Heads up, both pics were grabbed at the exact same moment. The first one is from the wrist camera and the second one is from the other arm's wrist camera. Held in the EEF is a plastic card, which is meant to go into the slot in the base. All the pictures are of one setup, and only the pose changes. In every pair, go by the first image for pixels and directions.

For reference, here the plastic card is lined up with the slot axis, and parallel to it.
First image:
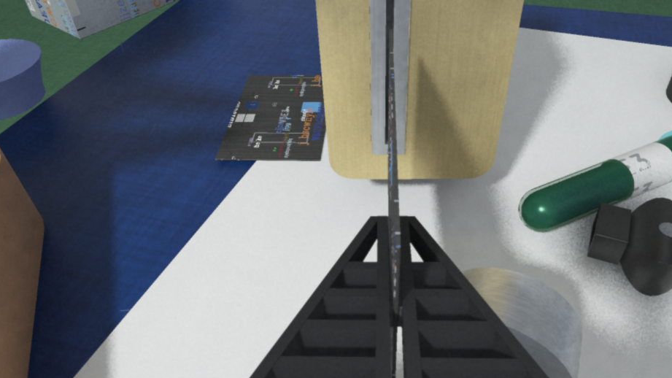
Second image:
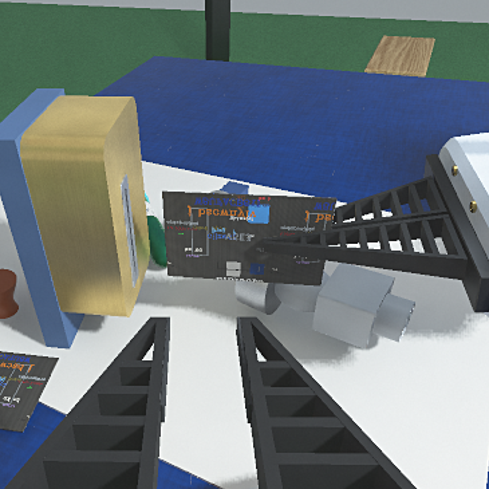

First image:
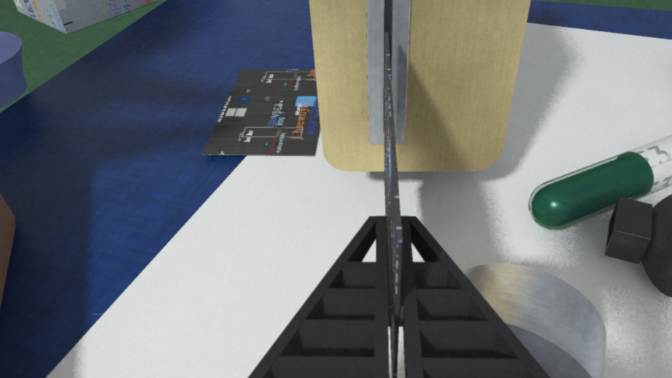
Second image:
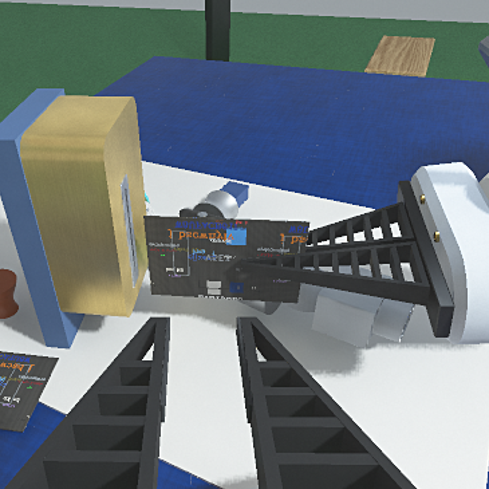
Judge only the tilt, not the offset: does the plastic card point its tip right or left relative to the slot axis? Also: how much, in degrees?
Left, 1°
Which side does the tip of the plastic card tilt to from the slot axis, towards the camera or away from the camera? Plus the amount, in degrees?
0°
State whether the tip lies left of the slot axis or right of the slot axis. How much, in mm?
Left, 1.0 mm
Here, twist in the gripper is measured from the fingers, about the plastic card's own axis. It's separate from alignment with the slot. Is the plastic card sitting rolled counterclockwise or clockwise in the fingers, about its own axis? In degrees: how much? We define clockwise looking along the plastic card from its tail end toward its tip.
0°
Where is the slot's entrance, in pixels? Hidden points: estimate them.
[387, 58]
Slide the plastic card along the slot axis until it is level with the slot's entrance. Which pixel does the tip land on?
[385, 99]
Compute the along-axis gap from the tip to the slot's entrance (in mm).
8.3 mm

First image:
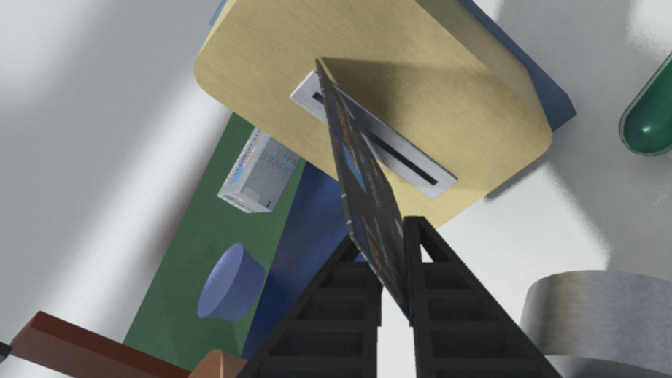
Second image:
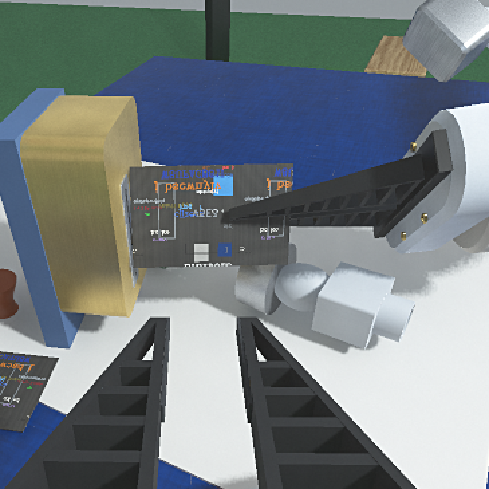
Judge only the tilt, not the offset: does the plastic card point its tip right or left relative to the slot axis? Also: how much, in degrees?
Left, 9°
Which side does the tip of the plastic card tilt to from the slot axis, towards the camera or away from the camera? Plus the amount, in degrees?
Away, 7°
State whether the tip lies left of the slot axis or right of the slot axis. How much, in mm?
Left, 7.8 mm
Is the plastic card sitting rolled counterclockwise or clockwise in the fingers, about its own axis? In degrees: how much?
Counterclockwise, 25°
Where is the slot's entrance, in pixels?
[379, 141]
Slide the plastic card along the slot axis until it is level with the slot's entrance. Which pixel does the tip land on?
[356, 125]
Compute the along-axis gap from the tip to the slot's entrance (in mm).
1.2 mm

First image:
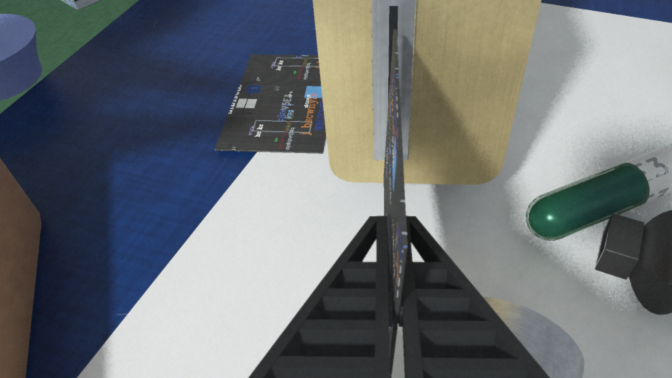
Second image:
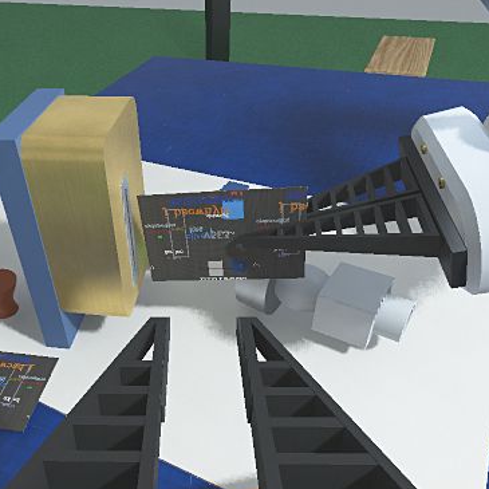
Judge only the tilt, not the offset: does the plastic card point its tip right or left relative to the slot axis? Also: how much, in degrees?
Left, 2°
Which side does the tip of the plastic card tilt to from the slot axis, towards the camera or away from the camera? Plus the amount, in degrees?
Away, 5°
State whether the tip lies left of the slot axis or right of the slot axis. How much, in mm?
Left, 0.7 mm
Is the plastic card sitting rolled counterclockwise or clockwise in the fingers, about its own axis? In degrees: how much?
Clockwise, 3°
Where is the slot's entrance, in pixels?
[392, 86]
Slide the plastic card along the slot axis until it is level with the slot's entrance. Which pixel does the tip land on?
[389, 94]
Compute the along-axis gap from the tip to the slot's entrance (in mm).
7.8 mm
